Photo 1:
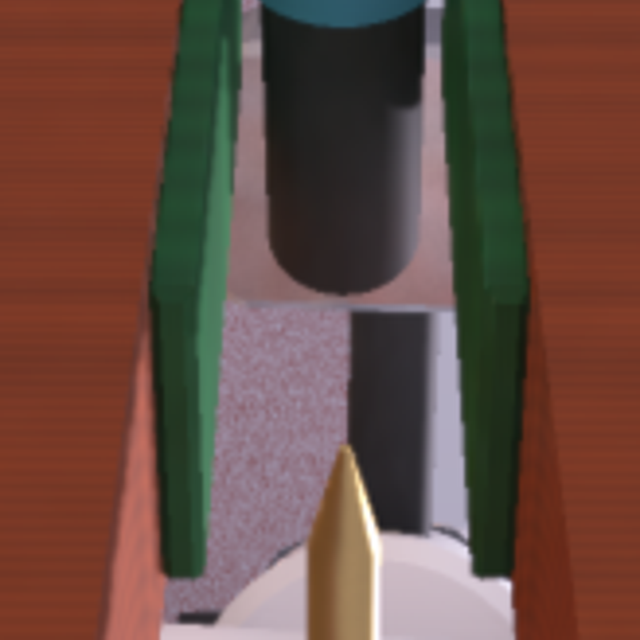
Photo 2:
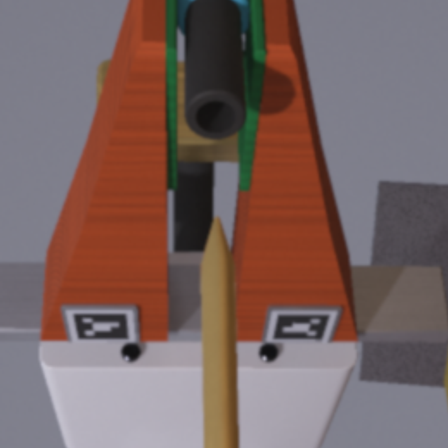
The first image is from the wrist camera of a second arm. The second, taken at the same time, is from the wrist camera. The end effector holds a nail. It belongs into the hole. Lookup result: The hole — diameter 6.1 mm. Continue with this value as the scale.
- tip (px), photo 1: [344, 447]
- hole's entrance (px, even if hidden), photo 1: [343, 234]
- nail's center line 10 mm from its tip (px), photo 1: [342, 577]
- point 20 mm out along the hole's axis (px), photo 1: [344, 429]
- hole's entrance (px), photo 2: [215, 117]
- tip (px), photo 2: [217, 217]
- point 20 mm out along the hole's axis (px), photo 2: [218, 215]
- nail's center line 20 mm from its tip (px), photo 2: [219, 352]
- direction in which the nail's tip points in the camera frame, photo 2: [-0.02, -0.97, 0.23]
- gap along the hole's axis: 17.9 mm
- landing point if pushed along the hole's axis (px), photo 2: [214, 131]
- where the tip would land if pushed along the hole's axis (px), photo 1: [344, 271]
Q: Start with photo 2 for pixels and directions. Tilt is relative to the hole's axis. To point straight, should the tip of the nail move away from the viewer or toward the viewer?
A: away
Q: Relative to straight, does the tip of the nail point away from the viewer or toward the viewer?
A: toward
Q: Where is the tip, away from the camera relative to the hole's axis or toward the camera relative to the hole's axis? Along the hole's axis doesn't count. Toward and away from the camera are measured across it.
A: away
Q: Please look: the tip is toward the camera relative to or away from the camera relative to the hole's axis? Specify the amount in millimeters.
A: 2.7 mm away
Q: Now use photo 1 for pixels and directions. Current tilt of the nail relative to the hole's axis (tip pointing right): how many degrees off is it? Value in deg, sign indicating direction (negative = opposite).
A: +1
